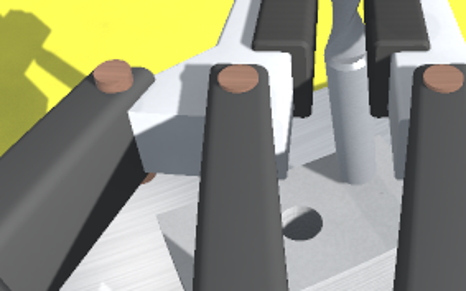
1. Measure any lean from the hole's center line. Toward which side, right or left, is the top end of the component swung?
left
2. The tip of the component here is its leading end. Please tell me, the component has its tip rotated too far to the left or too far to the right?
Too far to the right.
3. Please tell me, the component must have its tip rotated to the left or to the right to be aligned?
To the left.
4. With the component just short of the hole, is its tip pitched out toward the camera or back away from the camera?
Back away from the camera
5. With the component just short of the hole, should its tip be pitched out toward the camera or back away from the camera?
Out toward the camera
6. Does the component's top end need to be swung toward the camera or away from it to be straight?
The top end needs to be swung away from the camera.
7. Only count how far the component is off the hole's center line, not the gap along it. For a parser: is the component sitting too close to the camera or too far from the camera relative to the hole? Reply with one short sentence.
It is too far from the camera.
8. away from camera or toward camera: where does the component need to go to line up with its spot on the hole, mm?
toward camera, 14 mm
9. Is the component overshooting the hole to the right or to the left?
right
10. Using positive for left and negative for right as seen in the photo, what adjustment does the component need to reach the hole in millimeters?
+13 mm
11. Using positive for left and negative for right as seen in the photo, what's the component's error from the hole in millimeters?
-13 mm
